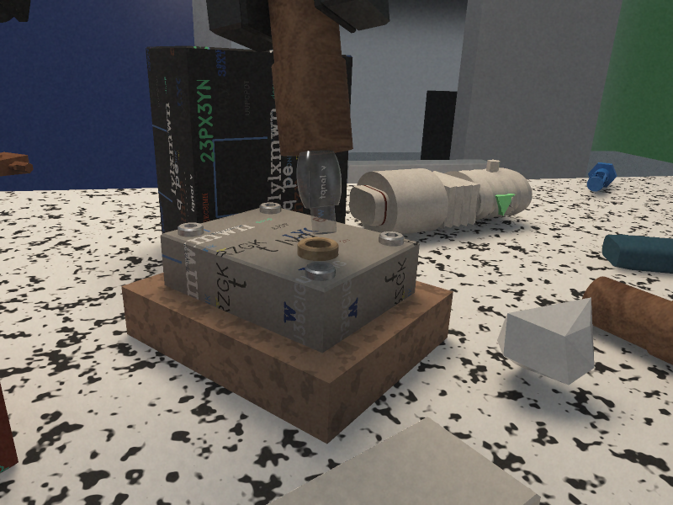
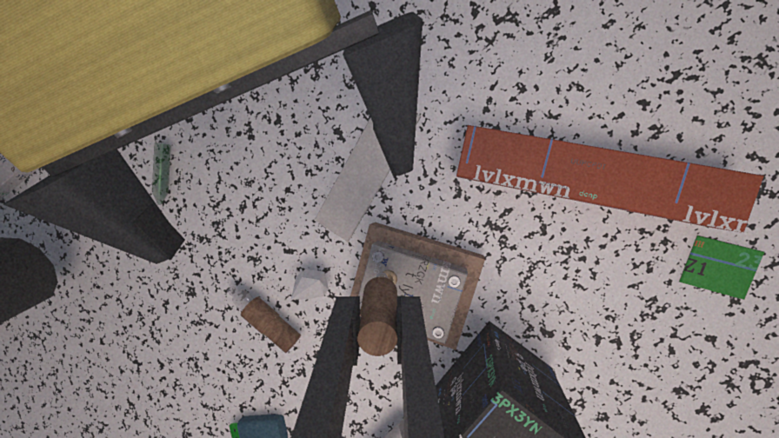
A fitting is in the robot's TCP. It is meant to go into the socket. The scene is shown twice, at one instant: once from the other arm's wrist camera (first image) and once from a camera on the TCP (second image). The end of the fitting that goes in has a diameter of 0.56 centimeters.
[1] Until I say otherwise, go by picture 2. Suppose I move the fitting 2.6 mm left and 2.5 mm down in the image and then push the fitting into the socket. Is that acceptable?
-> No. That move goes the wrong way. Tilt the fitting's tail end 12° left and 10° up in the image, pivoting on its leading end. Shift the fitting 2.6 mm right and 2.5 mm down in the image. Then push it straight in.
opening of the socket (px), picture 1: (318, 243)
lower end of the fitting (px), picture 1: (324, 233)
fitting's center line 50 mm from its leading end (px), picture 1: (302, 3)
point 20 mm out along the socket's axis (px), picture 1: (320, 158)
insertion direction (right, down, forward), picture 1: [-0.04, 0.94, 0.35]
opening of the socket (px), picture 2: (387, 279)
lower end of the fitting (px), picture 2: (381, 276)
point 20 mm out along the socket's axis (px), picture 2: (378, 290)
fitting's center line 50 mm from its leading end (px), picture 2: (378, 328)
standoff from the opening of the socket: 3.6 mm
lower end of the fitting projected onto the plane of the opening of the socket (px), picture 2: (382, 275)
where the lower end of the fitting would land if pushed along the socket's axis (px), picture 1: (324, 247)
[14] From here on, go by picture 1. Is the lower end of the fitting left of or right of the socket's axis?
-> right
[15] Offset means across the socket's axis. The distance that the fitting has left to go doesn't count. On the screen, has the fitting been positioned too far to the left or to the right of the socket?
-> It has been positioned too far to the right.
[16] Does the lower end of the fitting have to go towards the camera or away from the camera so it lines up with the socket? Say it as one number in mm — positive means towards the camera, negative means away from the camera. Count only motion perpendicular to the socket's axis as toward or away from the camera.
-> -3.2
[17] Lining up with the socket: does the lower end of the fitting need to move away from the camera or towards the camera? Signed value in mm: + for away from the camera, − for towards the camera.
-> 3.2
